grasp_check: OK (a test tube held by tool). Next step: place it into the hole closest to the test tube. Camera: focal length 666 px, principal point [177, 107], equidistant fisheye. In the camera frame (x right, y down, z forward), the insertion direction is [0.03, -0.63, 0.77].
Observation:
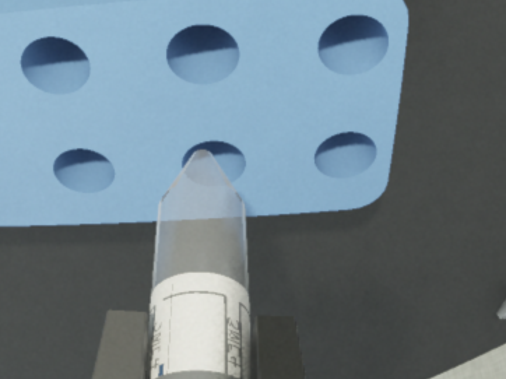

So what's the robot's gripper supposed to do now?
It's lined up and straight, so slide it straight in.
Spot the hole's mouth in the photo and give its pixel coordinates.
[202, 55]
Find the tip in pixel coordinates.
[202, 157]
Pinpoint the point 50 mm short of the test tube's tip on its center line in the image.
[198, 349]
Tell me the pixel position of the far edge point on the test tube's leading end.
[202, 164]
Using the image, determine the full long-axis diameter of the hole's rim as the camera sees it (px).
73 px
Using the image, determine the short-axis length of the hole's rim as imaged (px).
60 px
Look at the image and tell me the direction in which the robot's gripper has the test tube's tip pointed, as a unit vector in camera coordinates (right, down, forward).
[0.04, -0.63, 0.77]
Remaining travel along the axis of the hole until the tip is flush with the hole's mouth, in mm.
41 mm
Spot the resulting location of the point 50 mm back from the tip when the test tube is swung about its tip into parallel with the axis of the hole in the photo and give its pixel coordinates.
[201, 349]
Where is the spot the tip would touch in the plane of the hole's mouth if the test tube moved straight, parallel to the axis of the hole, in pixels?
[202, 55]
